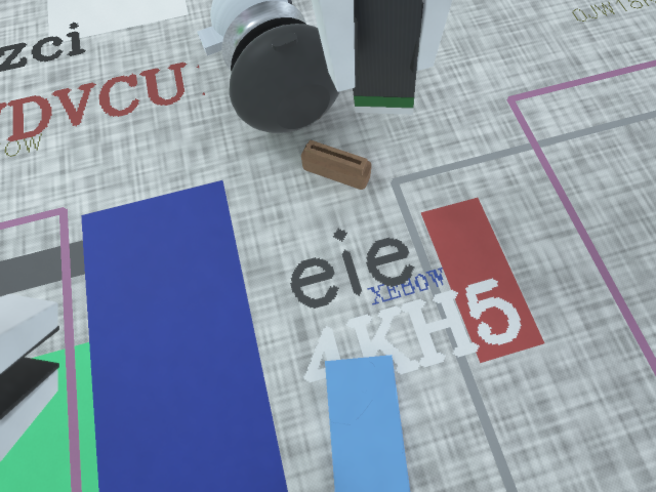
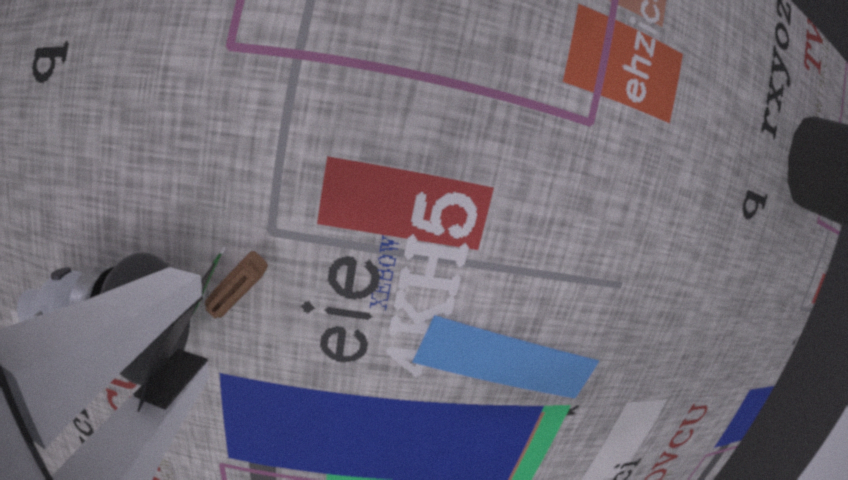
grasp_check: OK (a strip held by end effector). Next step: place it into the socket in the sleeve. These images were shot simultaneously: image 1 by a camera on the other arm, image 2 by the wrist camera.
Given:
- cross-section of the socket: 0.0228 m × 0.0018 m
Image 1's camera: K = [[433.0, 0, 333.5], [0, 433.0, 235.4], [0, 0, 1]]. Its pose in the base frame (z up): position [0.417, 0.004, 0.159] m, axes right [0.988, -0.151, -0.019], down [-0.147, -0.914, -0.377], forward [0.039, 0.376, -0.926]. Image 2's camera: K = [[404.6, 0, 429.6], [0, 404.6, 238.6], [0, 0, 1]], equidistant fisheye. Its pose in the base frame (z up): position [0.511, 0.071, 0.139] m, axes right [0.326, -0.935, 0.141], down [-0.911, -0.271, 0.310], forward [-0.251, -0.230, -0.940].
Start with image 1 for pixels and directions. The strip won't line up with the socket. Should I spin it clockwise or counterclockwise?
Spin it 14.7° clockwise.

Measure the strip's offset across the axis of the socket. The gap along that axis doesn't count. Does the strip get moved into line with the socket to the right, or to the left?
left

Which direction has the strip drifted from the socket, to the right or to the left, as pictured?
It has drifted to the right.

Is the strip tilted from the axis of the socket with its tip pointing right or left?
Right

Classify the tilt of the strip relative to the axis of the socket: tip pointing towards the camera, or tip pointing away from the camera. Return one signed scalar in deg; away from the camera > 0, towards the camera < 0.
3.0

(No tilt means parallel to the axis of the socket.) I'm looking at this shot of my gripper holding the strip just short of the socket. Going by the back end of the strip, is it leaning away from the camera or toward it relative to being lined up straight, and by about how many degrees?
Toward the camera, 3.0°

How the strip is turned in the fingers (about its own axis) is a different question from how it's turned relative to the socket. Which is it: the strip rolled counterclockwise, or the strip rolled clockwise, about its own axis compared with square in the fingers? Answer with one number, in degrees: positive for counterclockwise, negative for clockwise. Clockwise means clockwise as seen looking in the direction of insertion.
-25.1

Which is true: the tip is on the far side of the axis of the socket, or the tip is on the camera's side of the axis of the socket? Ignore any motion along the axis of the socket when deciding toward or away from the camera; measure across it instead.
Far side

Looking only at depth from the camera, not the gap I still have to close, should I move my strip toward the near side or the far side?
Toward the near side.
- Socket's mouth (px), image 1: (335, 154)
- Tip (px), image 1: (384, 112)
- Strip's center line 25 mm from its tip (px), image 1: (382, 67)
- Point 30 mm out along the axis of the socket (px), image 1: (334, 108)
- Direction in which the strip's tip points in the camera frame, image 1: [0.12, 0.33, 0.94]
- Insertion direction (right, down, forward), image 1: [0.02, 0.38, 0.93]
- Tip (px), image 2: (212, 273)
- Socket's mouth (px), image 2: (228, 295)
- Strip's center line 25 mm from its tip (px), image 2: (184, 318)
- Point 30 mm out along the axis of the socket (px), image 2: (201, 334)
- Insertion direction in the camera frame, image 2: [-0.14, -0.31, 0.94]
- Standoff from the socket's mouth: 2.3 cm
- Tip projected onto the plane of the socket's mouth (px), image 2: (233, 249)
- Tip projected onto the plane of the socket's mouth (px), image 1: (379, 146)

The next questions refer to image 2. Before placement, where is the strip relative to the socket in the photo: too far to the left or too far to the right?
It's too far to the right.

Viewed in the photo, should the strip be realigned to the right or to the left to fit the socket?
Left
